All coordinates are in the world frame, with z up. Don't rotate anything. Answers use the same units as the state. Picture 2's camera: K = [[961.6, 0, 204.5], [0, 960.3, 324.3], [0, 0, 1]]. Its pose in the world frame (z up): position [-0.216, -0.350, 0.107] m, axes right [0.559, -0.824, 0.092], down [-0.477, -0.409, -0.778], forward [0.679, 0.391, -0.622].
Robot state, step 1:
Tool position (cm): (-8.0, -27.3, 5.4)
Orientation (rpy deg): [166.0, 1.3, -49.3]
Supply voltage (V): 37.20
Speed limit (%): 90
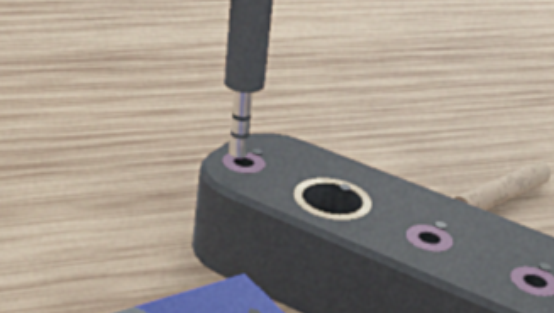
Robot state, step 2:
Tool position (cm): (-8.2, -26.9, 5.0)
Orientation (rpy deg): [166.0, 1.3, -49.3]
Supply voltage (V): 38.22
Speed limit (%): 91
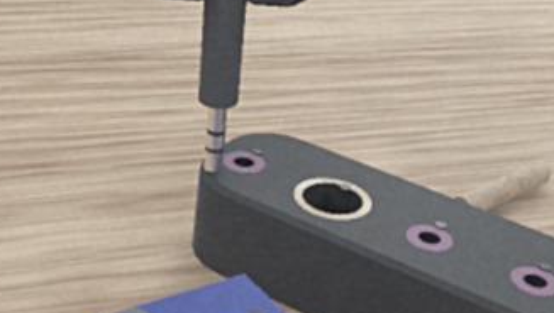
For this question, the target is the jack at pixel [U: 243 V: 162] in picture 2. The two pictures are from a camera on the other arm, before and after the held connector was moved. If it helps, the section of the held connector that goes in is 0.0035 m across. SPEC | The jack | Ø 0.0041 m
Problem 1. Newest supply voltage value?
38.22 V
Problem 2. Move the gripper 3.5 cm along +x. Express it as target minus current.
(3.5, 0.0, 0.0)
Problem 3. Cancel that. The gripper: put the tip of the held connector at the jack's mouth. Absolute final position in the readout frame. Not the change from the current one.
(-7.5, -27.2, 5.0)
